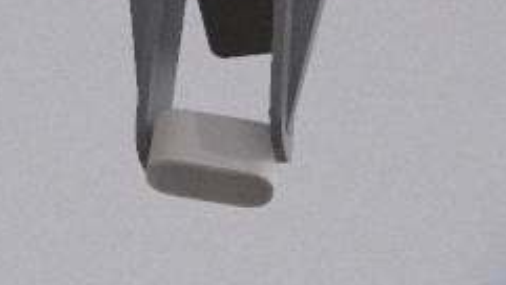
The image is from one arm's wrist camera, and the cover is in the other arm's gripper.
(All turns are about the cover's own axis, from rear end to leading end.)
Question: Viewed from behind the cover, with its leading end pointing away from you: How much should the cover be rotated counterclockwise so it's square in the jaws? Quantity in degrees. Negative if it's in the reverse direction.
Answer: -20

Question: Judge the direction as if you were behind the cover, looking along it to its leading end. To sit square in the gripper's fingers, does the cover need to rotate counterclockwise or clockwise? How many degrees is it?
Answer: 20° clockwise

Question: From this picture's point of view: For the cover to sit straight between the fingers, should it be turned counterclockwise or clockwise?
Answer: Counterclockwise
